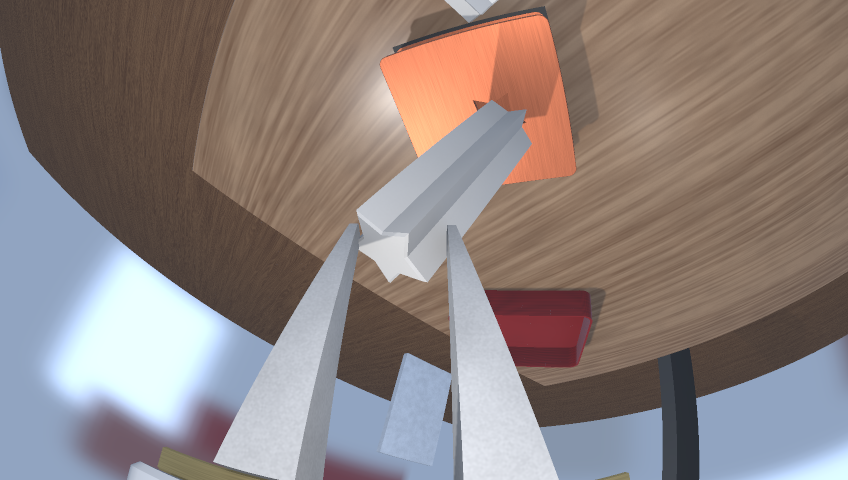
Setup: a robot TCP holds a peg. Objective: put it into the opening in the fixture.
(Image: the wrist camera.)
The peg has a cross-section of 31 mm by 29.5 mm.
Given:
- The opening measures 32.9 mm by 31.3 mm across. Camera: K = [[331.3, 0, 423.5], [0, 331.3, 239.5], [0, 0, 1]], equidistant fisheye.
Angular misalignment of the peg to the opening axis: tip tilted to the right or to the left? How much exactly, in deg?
right, 17°

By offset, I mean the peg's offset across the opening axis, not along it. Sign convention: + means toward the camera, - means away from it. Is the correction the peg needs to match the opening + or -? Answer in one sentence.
The correction is -.

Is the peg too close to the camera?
Yes.

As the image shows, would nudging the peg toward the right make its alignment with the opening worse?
Yes

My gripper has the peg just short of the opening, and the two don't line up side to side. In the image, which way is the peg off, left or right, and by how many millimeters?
Right, 6.2 mm

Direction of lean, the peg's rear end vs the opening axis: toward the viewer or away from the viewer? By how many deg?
away, 3°

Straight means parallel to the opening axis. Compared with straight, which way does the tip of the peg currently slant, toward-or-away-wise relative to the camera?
Toward the camera

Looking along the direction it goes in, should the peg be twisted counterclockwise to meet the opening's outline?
Yes.

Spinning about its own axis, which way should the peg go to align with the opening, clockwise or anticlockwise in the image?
It should go anticlockwise.

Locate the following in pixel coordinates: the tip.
(506, 126)

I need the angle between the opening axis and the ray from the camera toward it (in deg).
21°

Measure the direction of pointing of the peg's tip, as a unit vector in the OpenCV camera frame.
[0.53, -0.61, 0.58]

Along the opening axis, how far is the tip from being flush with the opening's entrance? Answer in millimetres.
13.3 mm

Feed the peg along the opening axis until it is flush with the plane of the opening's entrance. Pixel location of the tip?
(507, 117)

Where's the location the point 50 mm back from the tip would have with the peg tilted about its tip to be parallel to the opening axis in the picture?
(500, 172)

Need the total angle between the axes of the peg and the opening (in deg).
18°
